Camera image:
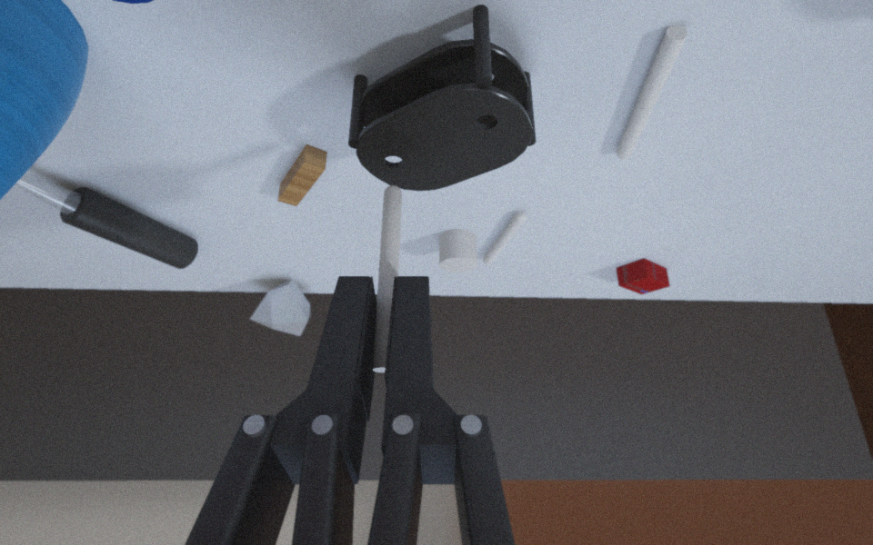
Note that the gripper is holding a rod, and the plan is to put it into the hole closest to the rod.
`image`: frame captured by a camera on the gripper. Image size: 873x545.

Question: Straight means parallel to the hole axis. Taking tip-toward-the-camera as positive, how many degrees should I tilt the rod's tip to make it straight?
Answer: 2.6 degrees
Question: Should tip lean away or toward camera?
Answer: toward
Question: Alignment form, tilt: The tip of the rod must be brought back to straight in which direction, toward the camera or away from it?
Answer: The tip must be brought back 2.6° toward the camera.
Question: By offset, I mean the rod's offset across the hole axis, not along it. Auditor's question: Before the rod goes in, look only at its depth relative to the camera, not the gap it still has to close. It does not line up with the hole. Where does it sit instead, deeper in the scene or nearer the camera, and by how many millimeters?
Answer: Deeper in the scene, 2 mm
